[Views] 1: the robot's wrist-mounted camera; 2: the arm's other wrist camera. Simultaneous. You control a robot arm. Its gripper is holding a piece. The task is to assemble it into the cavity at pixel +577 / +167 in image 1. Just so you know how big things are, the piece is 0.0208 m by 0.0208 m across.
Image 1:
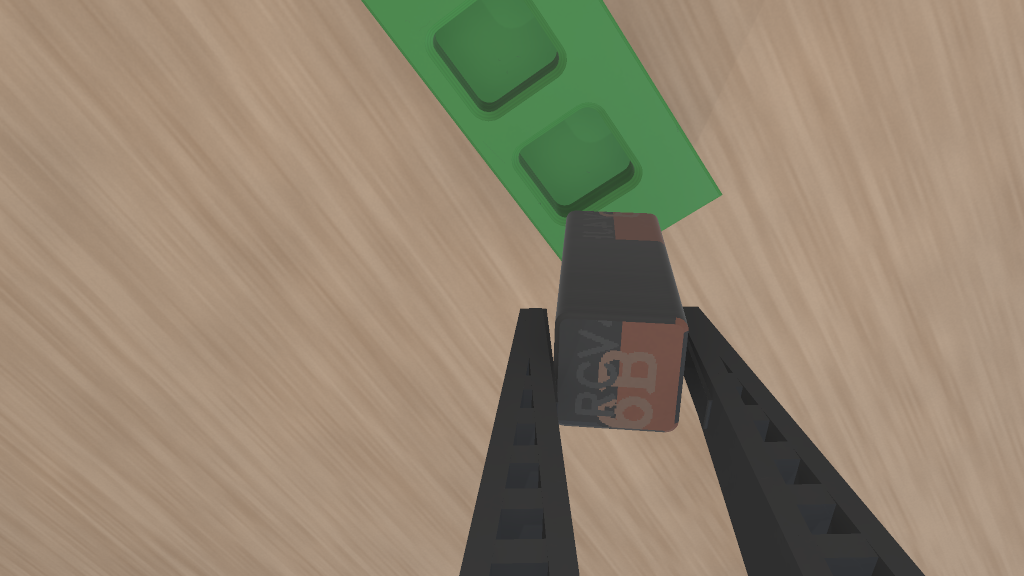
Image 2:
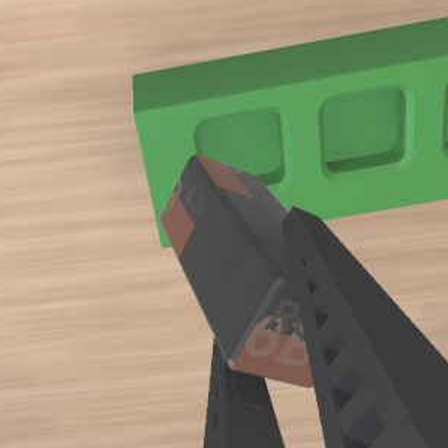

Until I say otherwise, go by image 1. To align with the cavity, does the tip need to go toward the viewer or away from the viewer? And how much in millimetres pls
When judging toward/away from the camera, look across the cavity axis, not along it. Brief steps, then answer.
Image 1: tip at (609,254), cavity at (577,167)
Image 2: tip at (209,200), cavity at (244,155)
Let g be the gap along the axis, d the offset away from image 1's camera, and s the offset to the right in image 1
s ≈ 2.4 mm
In image 1 it looks 21.3 mm out along the axis: 0.37 g + 0.93 d - 0.02 s = 21.3
In image 2 it looks 7.5 mm out along the axis: 0.43 g - 0.46 d + 0.78 s = 7.5
Solving: g = 26.4 mm, d = 12.4 mm
Final answer: 12.4 mm toward

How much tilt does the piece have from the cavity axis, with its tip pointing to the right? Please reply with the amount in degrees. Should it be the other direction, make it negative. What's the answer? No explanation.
4

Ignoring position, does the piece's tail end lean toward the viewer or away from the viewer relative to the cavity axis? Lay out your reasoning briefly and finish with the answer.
If it were straight, the piece would be seen about 29° from end-on
It's seen about 19° from end-on
Its tail end leans 29 - 19 = 10° toward the viewer, so its tip points away from the viewer
Final answer: toward

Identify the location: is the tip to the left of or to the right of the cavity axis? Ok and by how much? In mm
2.4 mm right

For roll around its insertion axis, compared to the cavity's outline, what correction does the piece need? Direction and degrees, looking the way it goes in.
Counterclockwise 36°

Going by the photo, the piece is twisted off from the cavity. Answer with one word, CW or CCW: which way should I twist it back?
CCW

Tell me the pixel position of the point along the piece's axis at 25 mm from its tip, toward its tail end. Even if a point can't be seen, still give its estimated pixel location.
(612,295)

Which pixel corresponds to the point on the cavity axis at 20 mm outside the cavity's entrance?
(584,198)

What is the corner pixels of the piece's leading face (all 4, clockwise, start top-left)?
(570,212), (654,215), (648,294), (566,290)

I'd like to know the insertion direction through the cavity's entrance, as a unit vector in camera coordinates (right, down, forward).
[0.00, -0.49, 0.87]

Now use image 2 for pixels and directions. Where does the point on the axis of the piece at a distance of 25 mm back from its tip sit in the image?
(240,247)

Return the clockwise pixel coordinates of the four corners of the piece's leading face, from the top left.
(193,154), (258,179), (224,242), (160,221)

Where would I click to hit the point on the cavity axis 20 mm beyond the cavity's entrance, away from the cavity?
(255,187)

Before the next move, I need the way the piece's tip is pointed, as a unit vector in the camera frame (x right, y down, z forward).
[-0.23, -0.47, 0.85]

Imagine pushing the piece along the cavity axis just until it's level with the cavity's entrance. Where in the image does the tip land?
(200,157)

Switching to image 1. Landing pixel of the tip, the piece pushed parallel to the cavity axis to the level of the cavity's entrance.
(597,207)

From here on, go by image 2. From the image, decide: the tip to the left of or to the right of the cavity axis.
left
